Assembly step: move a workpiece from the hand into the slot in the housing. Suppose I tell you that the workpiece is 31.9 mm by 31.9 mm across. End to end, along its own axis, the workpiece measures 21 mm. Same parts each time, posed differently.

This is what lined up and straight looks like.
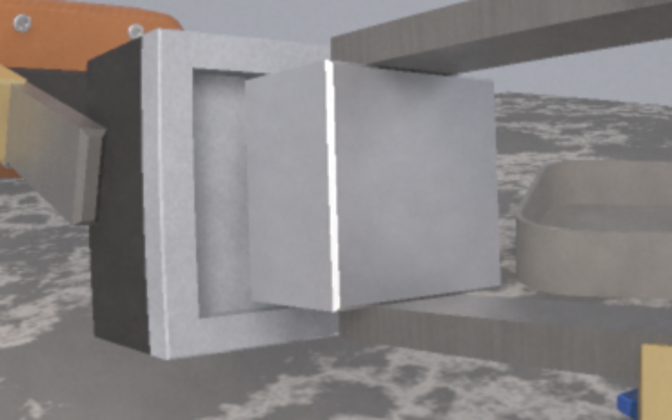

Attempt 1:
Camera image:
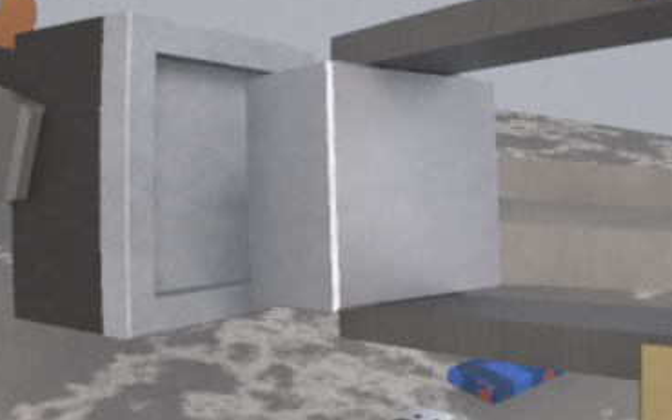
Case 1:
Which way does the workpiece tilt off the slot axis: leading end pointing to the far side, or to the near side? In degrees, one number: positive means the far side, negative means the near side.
19
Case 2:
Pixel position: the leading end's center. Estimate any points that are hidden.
[332, 189]
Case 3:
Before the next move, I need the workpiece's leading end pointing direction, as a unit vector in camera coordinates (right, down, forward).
[-0.67, 0.02, 0.74]

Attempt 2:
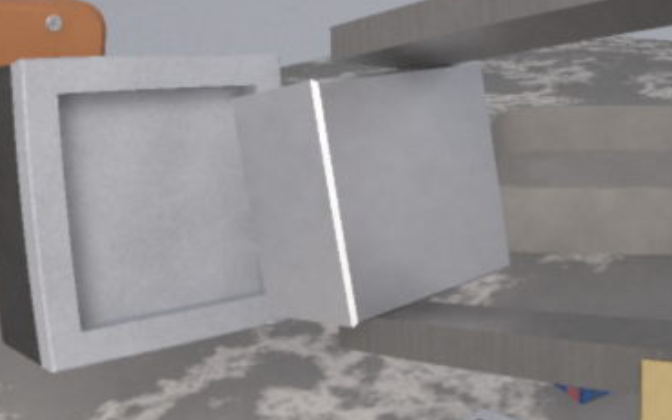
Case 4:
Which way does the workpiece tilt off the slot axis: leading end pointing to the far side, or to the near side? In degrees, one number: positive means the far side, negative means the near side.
0
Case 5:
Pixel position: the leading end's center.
[332, 188]
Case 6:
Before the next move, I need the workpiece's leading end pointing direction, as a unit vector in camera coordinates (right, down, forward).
[-0.67, 0.02, 0.74]

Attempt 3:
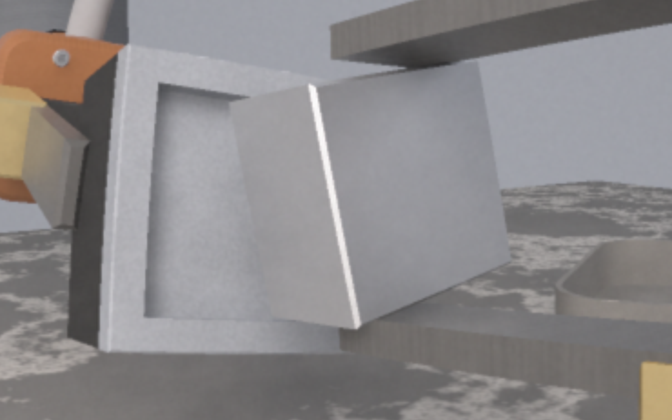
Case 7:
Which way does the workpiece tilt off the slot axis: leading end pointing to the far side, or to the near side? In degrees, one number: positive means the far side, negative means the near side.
-7
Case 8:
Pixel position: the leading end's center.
[332, 188]
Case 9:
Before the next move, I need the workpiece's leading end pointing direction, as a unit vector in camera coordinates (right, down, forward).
[-0.67, 0.02, 0.74]

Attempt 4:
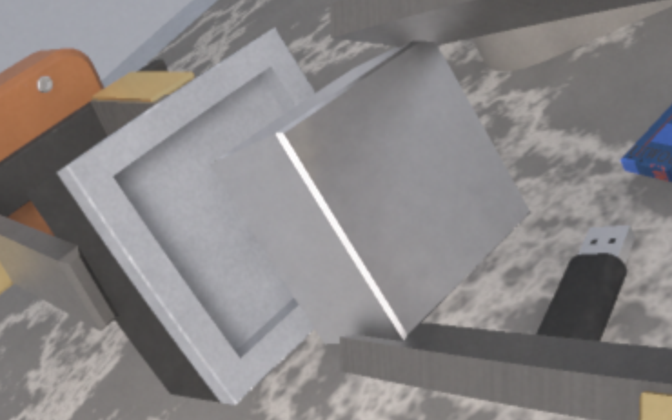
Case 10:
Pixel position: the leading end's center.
[337, 200]
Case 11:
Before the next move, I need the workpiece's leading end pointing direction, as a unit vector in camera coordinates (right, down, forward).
[-0.60, 0.16, 0.78]

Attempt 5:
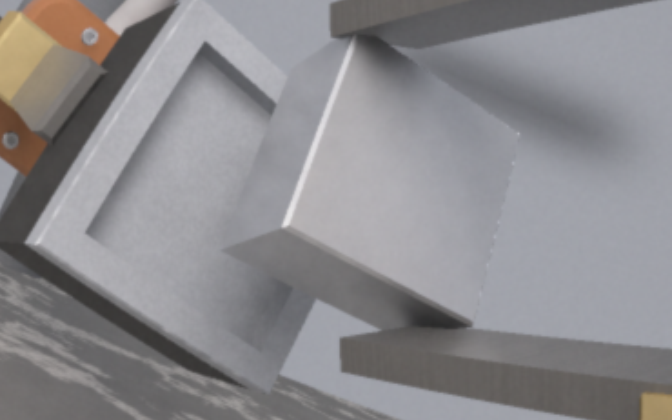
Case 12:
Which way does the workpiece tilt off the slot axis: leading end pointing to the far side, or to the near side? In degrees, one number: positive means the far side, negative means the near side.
6
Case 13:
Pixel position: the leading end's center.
[340, 203]
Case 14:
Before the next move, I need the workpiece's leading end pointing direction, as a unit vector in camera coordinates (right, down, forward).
[-0.57, 0.19, 0.80]

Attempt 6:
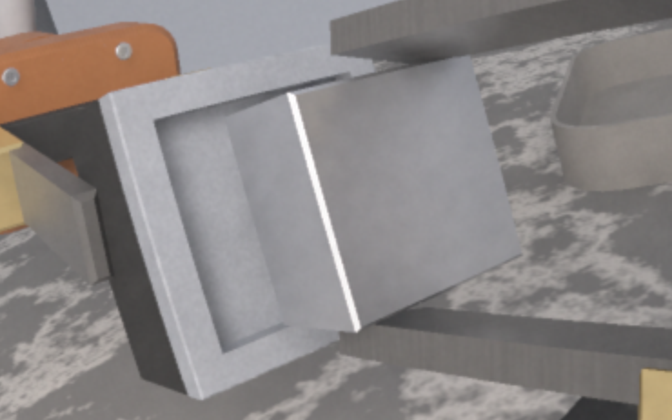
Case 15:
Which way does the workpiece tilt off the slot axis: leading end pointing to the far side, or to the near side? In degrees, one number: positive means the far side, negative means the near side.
0
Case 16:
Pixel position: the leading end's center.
[339, 193]
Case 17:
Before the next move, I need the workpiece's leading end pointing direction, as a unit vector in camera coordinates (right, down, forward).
[-0.58, 0.08, 0.81]

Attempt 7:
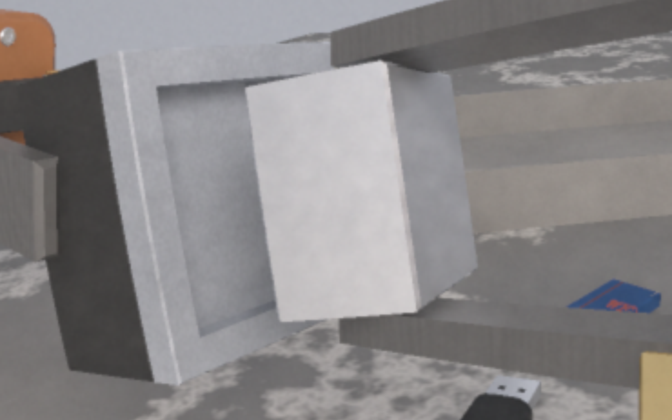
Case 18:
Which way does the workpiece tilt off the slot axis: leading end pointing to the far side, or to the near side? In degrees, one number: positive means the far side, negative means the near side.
-15
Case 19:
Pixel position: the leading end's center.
[308, 196]
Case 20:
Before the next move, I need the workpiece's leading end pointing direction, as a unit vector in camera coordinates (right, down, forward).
[-0.93, 0.12, 0.33]
